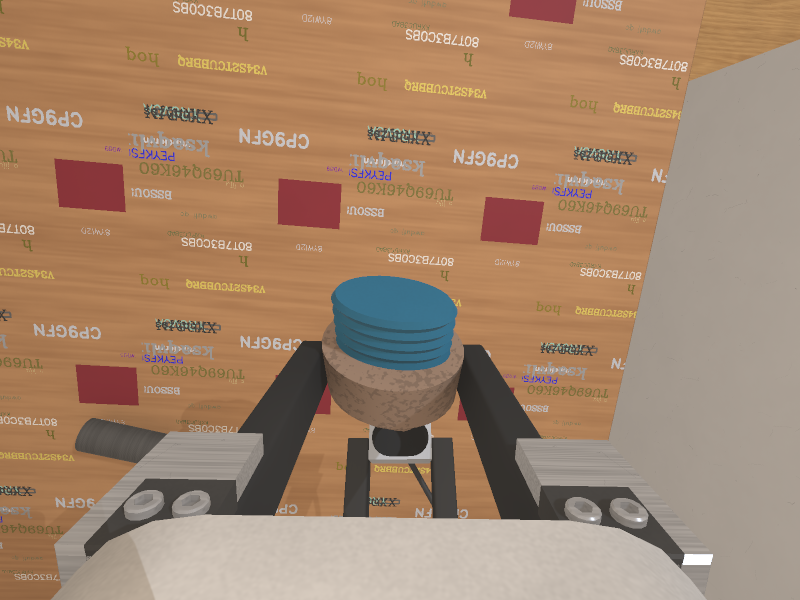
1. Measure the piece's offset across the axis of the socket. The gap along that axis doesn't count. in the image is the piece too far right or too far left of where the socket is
too far left

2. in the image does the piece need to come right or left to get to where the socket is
right

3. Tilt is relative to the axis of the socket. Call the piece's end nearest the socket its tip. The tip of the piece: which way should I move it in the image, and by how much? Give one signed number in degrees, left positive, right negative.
-2°

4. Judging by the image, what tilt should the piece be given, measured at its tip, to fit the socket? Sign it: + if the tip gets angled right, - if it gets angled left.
2°

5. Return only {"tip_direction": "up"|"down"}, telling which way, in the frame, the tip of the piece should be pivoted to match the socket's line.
{"tip_direction": "up"}

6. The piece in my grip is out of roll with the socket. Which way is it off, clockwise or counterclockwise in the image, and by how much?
Clockwise, by 11°.

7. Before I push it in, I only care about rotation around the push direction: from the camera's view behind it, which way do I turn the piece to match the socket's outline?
Counterclockwise

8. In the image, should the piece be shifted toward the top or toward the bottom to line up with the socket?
Toward the bottom

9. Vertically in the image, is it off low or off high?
High

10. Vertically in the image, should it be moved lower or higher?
Lower

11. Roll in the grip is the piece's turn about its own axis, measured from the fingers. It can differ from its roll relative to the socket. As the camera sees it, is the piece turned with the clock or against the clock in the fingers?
with

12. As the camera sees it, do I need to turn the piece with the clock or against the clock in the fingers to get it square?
against

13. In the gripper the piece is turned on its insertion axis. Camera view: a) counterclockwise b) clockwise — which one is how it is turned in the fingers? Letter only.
b
